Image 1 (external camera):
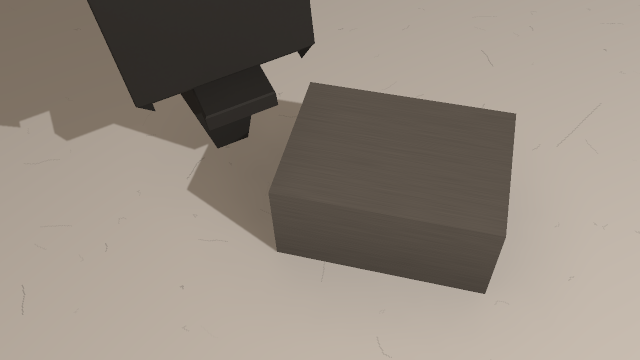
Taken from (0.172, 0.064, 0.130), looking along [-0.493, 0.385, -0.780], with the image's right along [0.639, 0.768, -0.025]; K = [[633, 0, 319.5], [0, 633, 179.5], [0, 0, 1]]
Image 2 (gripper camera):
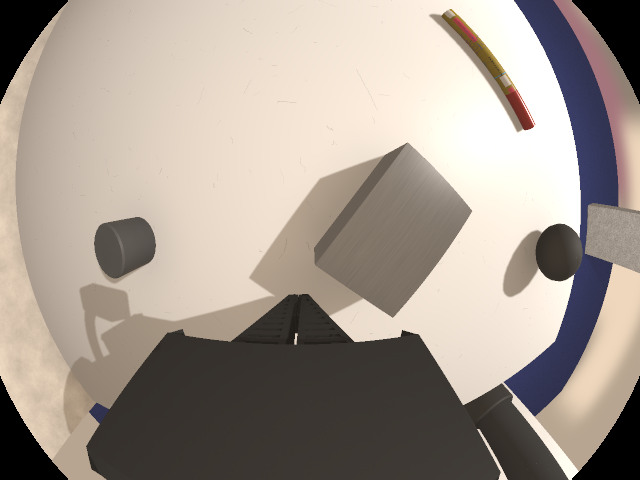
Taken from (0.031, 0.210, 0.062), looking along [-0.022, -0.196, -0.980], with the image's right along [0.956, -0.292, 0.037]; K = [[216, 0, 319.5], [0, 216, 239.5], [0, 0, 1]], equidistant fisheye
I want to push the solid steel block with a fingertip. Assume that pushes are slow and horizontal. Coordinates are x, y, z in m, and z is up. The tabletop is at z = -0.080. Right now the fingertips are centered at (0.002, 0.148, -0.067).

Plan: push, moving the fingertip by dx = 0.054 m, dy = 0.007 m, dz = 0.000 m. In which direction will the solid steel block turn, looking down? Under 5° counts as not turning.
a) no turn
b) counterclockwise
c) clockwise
b
